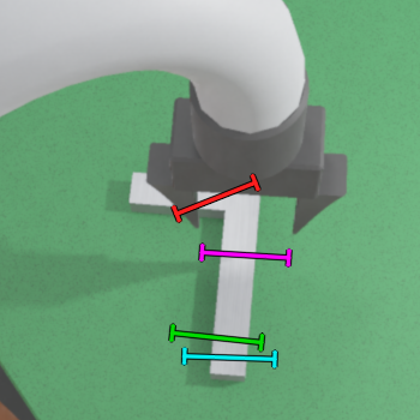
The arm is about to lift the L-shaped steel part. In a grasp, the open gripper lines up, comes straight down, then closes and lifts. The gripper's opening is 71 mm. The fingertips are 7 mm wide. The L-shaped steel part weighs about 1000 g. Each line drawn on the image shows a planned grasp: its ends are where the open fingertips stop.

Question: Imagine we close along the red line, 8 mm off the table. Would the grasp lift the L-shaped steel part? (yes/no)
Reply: no
